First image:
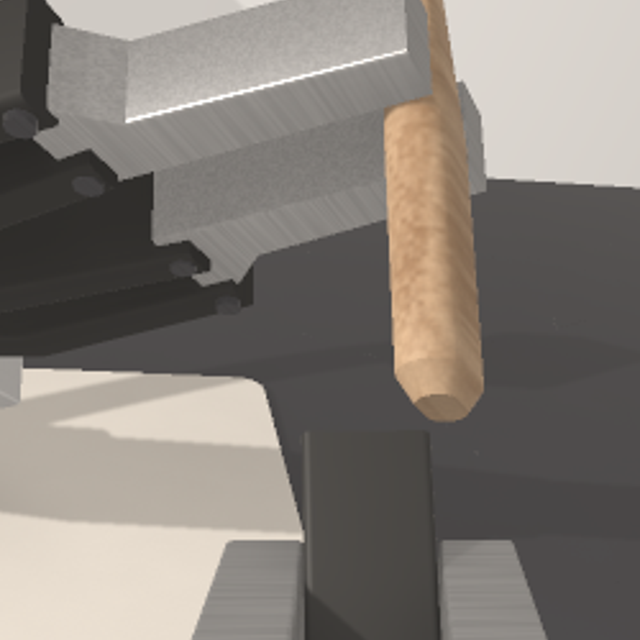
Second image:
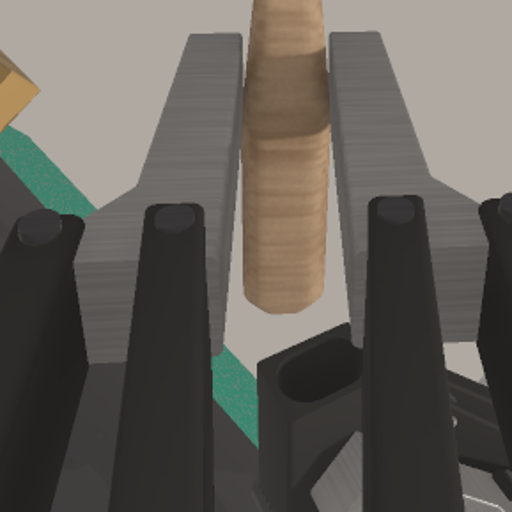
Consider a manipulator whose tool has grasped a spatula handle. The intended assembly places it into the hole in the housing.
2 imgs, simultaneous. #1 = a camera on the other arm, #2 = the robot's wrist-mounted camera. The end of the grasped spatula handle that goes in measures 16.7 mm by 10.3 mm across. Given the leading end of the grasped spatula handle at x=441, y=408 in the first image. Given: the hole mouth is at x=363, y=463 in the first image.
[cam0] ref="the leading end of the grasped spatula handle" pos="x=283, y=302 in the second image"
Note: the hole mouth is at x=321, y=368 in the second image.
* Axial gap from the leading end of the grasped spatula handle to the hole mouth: 9.4 mm
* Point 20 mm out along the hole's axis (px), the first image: x=358, y=330
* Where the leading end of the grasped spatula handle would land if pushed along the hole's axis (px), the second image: x=283, y=335

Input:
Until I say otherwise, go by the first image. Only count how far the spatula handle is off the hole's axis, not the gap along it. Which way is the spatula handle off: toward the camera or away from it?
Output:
Away from the camera, 3.9 mm.

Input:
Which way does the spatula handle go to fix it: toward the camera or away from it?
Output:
Toward the camera, 3.9 mm.
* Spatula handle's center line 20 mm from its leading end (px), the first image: x=434, y=282
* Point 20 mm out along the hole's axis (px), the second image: x=323, y=294

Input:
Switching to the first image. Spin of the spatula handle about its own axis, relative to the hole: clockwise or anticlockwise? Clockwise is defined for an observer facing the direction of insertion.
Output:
Clockwise
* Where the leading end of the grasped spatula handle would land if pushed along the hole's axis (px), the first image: x=445, y=470

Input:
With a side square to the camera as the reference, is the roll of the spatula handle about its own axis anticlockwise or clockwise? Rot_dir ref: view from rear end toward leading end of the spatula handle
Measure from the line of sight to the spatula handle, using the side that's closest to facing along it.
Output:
Clockwise
